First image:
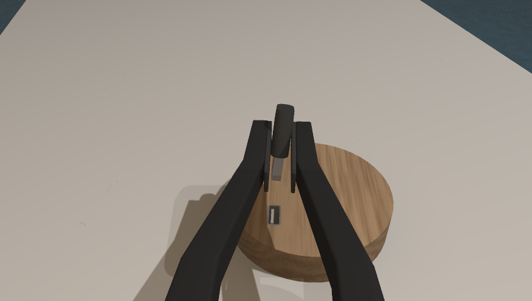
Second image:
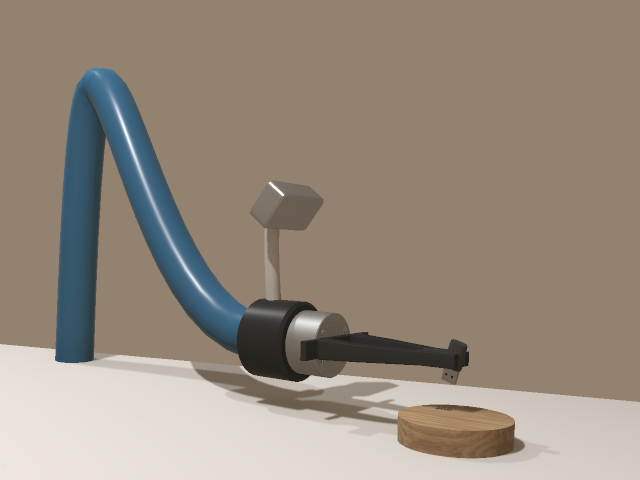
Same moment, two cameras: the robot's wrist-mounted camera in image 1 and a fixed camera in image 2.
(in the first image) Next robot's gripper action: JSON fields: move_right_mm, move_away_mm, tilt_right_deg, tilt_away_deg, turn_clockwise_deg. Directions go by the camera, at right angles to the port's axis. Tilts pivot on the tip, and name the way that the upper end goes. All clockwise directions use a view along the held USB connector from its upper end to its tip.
{"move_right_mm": -0.4, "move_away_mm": -3.9, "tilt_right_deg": -6, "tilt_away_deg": -17, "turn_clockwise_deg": 0}
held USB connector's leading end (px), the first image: x=275, y=175
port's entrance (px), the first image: x=274, y=214
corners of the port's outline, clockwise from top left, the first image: x=269, y=205, x=279, y=206, x=279, y=224, x=268, y=223
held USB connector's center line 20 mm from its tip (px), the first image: x=281, y=136
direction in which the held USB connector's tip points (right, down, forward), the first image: [-0.12, 0.93, 0.35]
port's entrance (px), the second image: x=443, y=409
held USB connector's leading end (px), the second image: x=448, y=381
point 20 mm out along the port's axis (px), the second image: x=444, y=384
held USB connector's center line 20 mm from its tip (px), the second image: x=454, y=358
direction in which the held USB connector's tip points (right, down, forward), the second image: [-0.21, 0.95, 0.23]
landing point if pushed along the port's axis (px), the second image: x=448, y=409
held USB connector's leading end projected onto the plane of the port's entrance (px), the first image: x=275, y=209
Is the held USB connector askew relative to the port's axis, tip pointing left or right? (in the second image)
left
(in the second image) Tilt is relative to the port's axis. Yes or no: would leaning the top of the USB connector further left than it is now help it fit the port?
yes
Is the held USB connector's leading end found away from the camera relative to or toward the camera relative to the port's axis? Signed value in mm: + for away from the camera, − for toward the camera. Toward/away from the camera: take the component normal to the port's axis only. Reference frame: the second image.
-1.9
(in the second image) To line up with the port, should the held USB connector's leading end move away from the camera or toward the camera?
away
